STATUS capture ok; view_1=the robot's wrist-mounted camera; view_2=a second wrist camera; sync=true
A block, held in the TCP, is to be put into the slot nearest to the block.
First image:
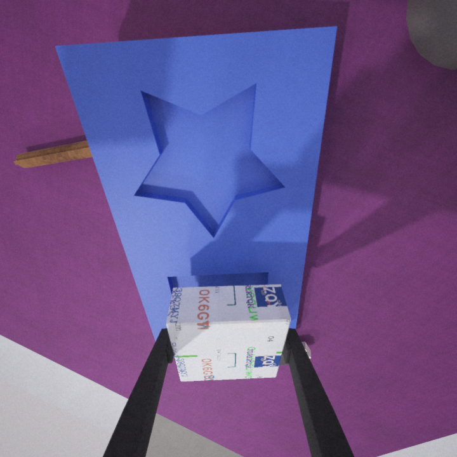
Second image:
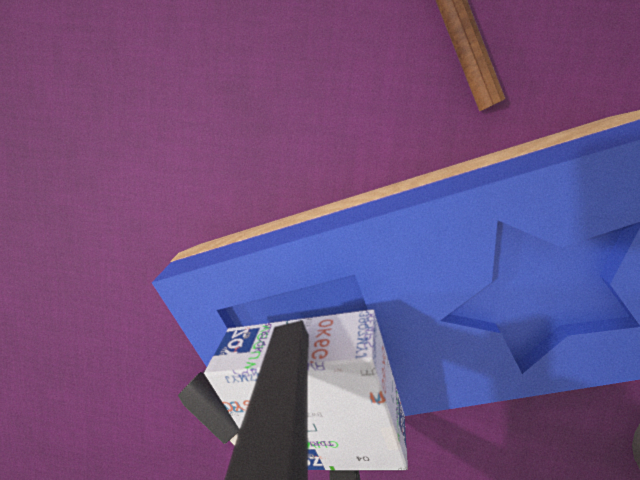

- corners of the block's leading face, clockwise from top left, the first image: (175, 287), (278, 284), (268, 340), (185, 344)
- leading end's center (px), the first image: (227, 317)
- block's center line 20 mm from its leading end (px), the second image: (310, 416)
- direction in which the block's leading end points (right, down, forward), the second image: [0.15, -0.49, 0.86]
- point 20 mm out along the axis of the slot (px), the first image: (220, 336)
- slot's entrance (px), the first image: (221, 309)
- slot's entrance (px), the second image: (308, 348)
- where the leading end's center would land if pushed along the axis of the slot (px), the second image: (321, 354)
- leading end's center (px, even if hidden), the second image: (319, 372)

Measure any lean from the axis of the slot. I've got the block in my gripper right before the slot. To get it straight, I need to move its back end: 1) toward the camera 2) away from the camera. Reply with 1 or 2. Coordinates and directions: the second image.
1

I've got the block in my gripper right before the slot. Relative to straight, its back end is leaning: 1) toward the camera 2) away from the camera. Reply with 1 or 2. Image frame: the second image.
2

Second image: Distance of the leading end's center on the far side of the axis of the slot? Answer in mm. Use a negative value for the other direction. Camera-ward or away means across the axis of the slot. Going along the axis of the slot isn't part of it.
2.1

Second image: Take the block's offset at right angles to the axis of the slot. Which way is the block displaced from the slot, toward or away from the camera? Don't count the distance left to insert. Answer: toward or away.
away
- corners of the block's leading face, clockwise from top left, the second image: (231, 328), (371, 310), (402, 412), (280, 418)
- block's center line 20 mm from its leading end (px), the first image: (228, 349)

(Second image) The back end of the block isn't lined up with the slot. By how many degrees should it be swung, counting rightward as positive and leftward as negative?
+3°

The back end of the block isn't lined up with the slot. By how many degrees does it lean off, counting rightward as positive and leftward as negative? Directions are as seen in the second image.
-3°
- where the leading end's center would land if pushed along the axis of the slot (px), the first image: (227, 304)

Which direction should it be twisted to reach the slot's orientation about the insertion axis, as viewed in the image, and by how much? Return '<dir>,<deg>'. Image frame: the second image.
counterclockwise,3
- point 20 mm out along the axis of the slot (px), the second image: (302, 386)

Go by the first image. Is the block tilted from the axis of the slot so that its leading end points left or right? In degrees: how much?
left, 2 degrees

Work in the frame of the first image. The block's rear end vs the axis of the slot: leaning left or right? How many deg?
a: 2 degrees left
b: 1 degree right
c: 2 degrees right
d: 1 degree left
c
